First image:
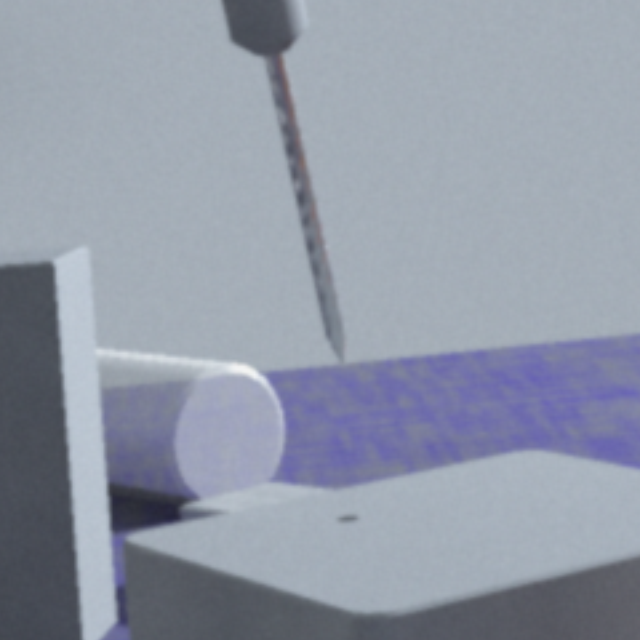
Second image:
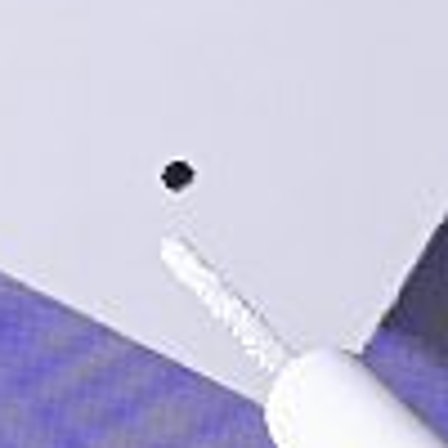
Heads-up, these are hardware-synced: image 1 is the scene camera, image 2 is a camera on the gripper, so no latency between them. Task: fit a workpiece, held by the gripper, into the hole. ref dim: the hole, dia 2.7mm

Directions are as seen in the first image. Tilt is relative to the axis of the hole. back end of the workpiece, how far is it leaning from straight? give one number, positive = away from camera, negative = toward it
-19°
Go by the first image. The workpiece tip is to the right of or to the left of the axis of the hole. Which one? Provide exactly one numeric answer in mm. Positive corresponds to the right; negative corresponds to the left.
0.9
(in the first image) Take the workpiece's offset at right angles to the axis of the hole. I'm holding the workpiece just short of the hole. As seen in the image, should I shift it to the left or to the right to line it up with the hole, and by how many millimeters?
To the left, 0.9 mm
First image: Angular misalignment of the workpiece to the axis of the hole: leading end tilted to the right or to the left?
right
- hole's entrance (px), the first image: (346,519)
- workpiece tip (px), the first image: (342,362)
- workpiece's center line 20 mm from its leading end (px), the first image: (305,194)
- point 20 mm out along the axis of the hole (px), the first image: (331,331)
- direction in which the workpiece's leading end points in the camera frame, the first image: [0.18, 0.94, 0.29]
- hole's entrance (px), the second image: (178,176)
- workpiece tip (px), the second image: (163,238)
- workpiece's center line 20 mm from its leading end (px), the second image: (241,319)
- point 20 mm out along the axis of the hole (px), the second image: (161,266)
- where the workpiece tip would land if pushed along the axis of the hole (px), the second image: (178,165)
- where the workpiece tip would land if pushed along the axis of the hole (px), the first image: (355,519)
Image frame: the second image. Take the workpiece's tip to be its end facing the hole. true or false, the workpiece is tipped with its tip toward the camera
false
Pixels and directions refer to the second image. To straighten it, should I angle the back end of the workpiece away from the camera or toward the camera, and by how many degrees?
Away from the camera, 8 degrees
